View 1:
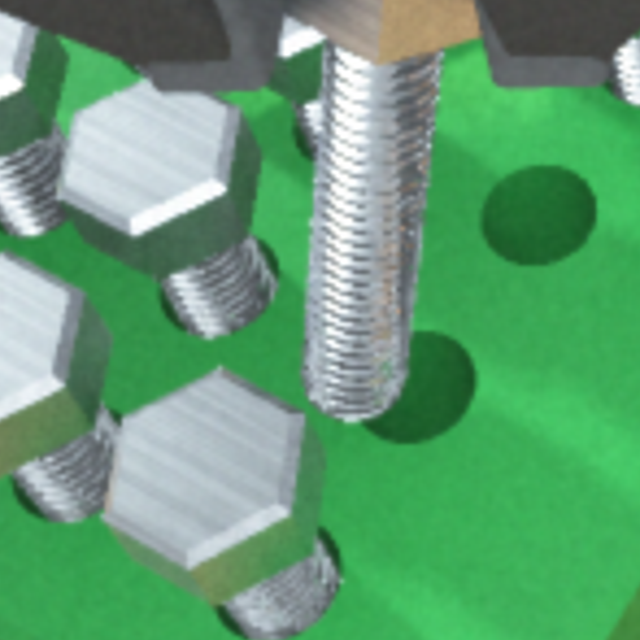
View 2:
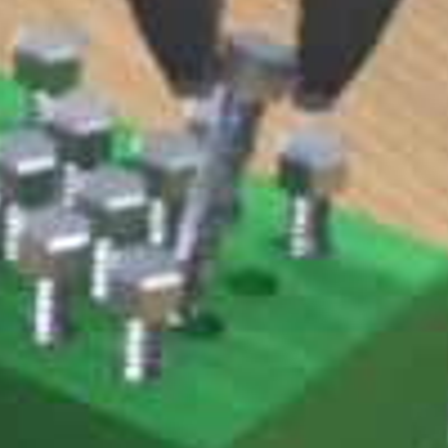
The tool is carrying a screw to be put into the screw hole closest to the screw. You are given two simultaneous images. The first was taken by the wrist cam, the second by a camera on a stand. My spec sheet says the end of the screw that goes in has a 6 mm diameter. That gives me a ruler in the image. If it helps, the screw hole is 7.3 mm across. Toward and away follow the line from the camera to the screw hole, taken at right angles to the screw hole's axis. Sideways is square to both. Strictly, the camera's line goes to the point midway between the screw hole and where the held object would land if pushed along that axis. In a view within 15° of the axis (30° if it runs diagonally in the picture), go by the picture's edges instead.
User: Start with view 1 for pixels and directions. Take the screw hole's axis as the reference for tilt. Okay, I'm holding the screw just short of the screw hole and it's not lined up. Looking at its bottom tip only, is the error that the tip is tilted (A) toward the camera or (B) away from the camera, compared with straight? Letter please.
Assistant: A

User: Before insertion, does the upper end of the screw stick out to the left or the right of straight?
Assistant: right

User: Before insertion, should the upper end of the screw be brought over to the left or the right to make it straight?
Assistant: left

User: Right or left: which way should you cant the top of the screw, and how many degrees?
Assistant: Left, 16 degrees

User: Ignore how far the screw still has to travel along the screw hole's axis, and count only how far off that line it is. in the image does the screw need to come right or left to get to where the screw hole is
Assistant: right

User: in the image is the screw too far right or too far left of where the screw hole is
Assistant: too far left

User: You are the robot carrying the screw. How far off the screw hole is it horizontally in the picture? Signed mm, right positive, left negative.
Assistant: -3 mm
